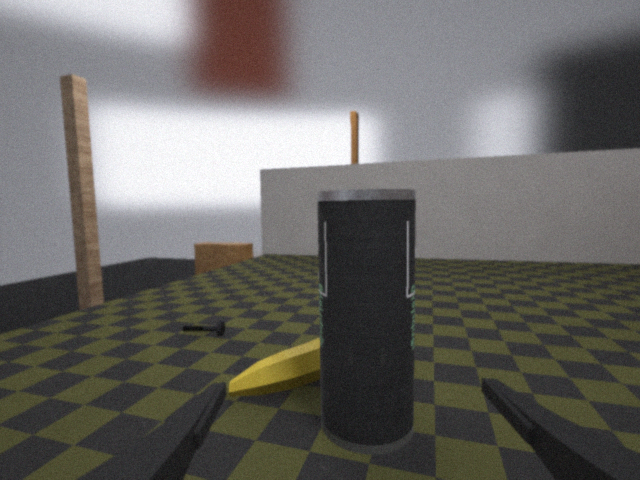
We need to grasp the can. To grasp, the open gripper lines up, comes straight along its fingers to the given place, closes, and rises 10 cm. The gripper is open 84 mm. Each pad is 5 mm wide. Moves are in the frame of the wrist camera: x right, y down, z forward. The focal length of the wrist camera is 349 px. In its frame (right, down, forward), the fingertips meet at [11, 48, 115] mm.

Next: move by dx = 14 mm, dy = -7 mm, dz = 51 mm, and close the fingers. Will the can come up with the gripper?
No
